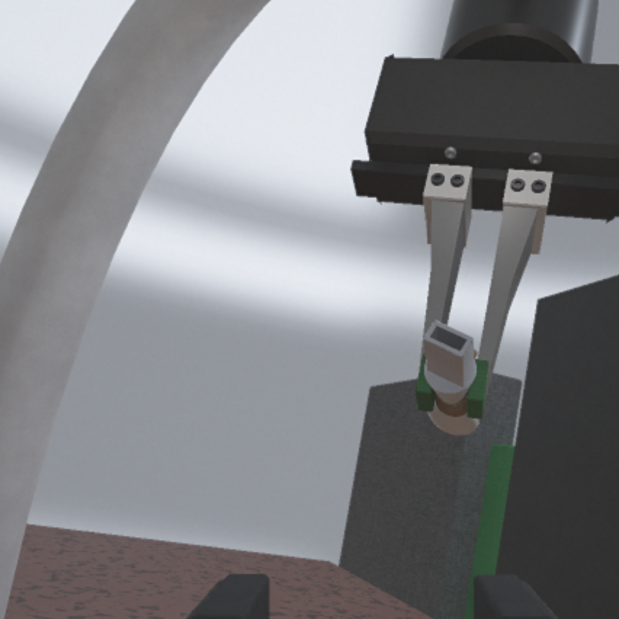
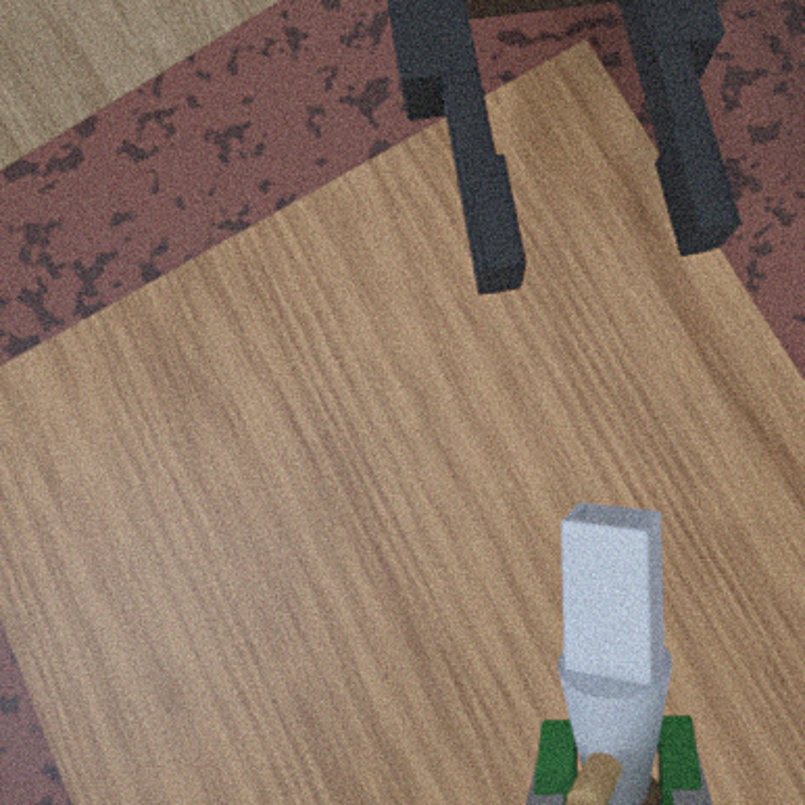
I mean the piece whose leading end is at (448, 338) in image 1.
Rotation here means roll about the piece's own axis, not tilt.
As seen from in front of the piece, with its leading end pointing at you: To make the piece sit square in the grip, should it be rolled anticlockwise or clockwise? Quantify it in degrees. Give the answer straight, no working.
19.3° anticlockwise

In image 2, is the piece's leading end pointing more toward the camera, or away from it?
Toward

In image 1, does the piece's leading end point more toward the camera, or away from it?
Toward

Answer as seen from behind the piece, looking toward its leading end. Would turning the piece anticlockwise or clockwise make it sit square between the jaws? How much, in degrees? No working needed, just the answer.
19.3° clockwise
